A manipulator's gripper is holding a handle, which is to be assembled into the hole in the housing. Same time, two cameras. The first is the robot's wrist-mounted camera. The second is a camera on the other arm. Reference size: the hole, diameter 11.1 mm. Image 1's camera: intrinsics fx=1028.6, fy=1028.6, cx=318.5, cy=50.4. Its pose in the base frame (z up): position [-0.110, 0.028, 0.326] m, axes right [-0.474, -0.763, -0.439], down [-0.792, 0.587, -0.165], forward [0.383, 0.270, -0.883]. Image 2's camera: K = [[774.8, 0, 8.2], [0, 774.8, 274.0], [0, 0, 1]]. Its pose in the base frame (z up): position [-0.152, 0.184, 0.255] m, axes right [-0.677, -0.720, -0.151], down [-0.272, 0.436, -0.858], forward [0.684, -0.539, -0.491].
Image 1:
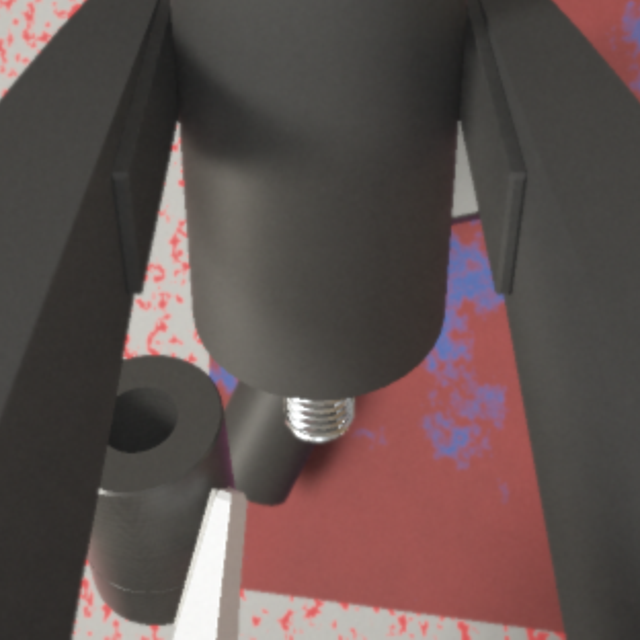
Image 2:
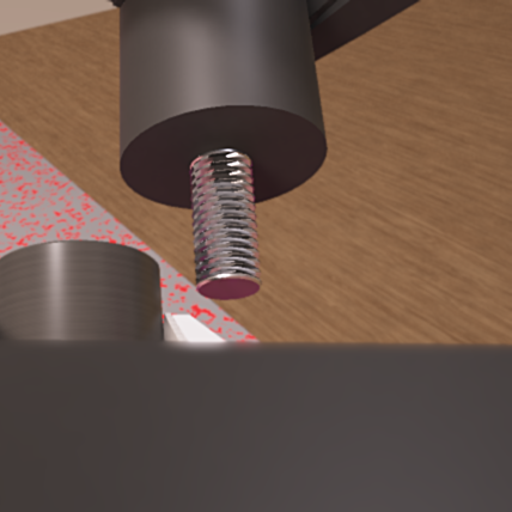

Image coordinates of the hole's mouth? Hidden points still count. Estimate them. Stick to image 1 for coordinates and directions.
(139, 419)

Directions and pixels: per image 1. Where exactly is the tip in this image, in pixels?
(318, 414)

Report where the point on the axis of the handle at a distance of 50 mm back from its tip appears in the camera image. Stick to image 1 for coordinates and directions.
(318, 122)

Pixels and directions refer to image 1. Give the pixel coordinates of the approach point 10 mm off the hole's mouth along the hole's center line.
(128, 371)

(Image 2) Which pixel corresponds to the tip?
(228, 289)

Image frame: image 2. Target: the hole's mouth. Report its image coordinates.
(74, 271)

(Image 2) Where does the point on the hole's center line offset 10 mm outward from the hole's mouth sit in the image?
(73, 207)

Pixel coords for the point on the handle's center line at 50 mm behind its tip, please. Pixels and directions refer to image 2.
(210, 27)

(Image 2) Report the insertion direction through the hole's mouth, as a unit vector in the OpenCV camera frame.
[-0.01, 0.94, -0.34]

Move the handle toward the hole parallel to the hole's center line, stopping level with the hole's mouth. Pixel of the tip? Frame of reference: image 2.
(228, 292)

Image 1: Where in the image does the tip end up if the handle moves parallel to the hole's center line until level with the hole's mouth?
(319, 416)

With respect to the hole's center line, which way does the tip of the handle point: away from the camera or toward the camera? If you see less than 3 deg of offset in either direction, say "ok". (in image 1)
ok

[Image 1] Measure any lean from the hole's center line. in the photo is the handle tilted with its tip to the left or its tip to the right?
left

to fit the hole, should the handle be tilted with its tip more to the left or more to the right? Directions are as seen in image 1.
right

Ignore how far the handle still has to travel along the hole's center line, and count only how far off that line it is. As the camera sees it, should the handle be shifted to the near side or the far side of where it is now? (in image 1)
the far side

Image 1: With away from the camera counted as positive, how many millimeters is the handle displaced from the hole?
-5 mm

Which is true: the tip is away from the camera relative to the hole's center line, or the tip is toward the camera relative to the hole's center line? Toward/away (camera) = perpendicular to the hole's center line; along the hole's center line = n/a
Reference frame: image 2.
Away

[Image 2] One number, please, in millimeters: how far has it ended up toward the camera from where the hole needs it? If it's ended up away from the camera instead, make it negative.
-13 mm
